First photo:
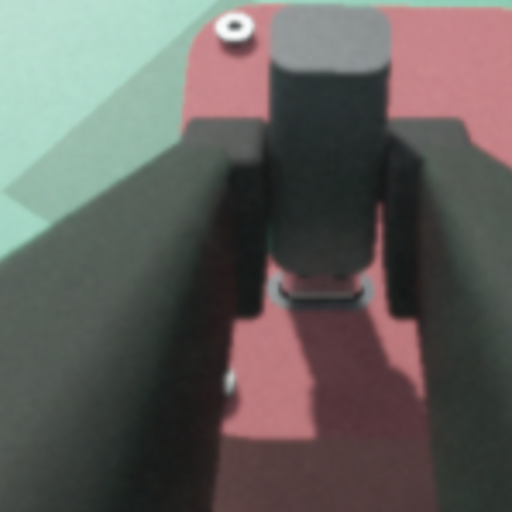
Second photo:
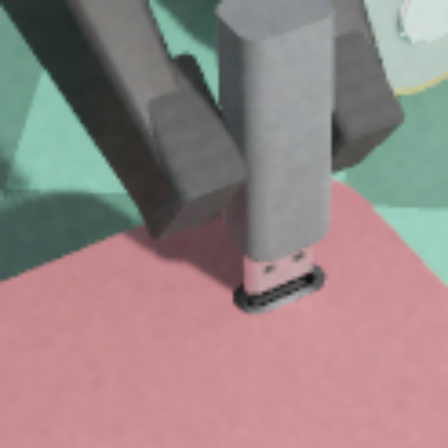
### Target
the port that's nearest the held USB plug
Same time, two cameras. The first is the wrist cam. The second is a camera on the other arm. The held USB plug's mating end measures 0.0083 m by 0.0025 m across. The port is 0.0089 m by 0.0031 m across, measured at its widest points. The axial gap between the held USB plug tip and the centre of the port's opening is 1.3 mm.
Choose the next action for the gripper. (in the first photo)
It's lined up and straight, so guide it straight in.

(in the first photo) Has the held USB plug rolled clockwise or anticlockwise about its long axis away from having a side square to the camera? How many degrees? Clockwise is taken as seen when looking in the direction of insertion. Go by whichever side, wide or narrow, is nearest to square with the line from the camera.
Anticlockwise, 1.6°
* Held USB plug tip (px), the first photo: (321, 284)
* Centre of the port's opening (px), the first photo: (321, 289)
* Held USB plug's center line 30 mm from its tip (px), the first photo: (328, 85)
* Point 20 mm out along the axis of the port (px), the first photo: (326, 166)
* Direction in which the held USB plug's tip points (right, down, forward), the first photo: [-0.02, 0.66, 0.75]
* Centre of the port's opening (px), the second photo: (279, 287)
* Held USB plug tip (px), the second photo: (278, 277)
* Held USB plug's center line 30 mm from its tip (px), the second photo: (275, 58)
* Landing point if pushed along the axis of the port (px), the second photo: (278, 285)
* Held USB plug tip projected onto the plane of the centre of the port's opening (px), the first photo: (321, 291)
